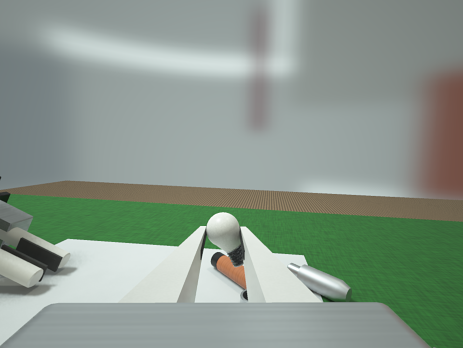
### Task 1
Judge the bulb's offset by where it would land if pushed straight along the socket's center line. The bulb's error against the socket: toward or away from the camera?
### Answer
Away
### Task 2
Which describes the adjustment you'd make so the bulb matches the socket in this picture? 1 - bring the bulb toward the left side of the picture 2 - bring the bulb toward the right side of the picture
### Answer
2
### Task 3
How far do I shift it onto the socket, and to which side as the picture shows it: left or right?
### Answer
8.3 mm to the right
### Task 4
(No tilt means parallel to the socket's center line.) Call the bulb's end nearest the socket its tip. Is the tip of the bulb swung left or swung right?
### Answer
It's swung right.
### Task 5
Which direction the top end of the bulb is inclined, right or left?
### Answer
It is inclined to the left.
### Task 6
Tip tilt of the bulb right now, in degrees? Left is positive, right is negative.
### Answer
-31°
